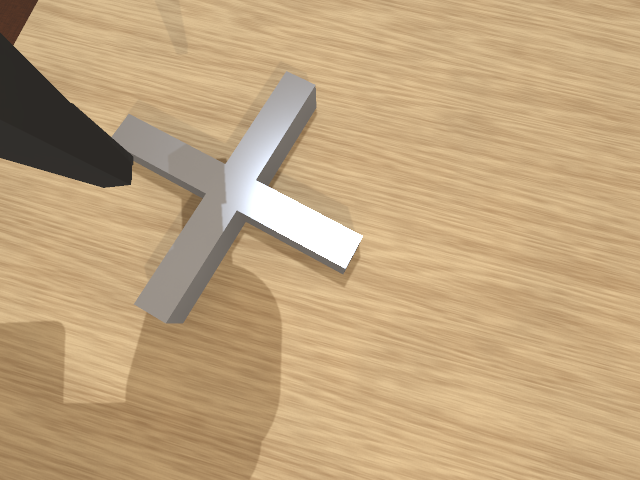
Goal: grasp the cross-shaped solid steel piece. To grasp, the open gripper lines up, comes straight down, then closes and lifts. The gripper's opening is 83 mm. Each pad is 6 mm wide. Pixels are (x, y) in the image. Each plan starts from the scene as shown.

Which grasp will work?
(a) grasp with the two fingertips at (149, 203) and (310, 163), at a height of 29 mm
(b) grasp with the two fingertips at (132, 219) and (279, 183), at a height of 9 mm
(b)
